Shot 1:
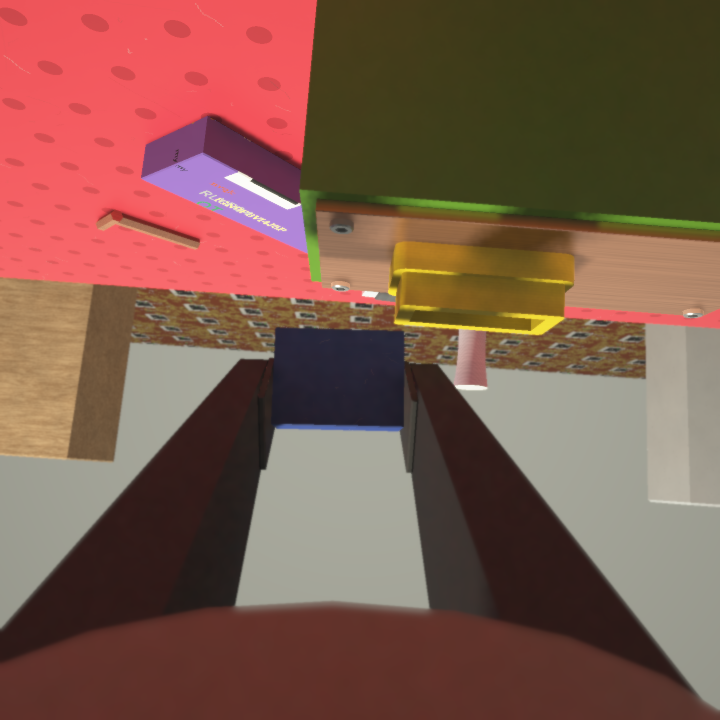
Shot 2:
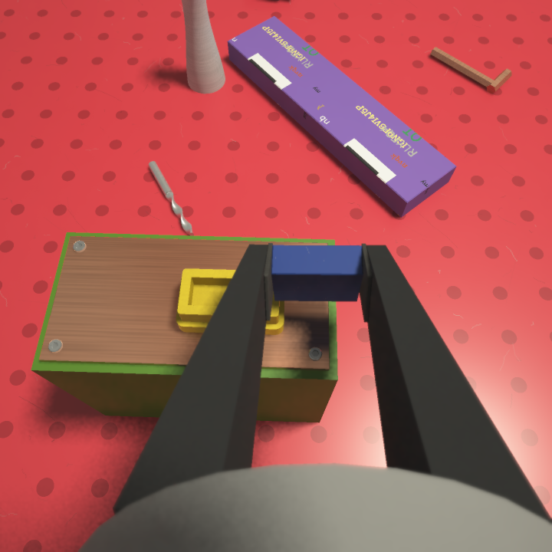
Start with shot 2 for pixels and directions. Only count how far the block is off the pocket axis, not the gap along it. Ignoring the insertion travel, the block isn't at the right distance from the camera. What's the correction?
Move it farther from the camera.
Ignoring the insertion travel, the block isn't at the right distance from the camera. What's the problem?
It's too close to the camera.
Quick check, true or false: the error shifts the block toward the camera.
True
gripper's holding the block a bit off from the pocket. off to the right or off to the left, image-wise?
to the right
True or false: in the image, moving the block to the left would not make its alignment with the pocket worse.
True
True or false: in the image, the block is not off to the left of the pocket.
True
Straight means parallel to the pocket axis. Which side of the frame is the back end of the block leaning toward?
Left
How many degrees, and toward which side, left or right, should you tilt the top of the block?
2.8 degrees, right
